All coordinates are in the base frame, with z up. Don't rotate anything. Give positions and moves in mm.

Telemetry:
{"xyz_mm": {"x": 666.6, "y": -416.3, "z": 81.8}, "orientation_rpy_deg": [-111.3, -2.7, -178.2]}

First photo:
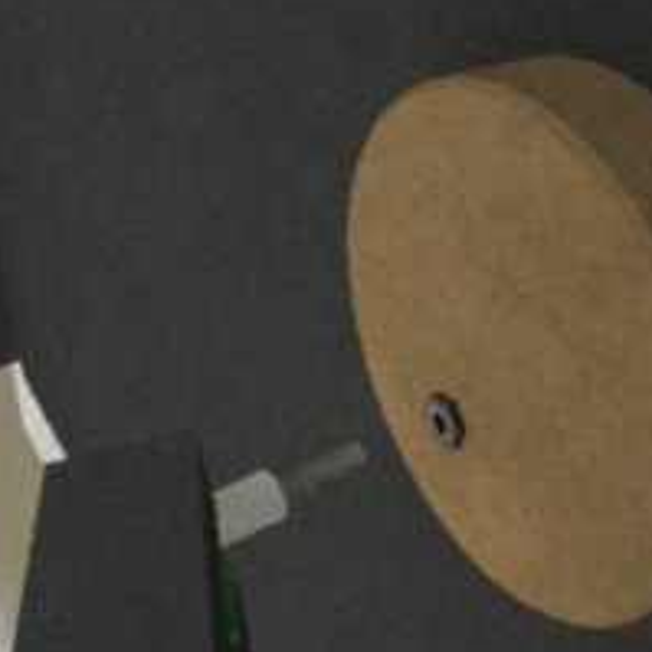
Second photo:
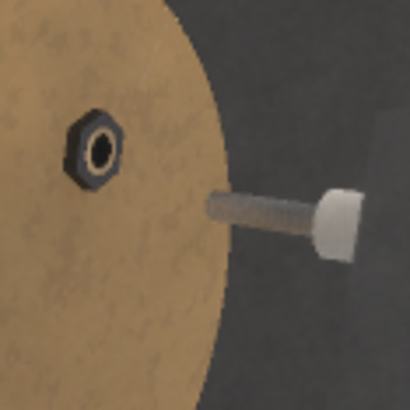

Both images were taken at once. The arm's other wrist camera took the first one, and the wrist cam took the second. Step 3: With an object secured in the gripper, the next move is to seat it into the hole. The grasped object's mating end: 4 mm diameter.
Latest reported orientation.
[-111.3, -2.7, -178.2]
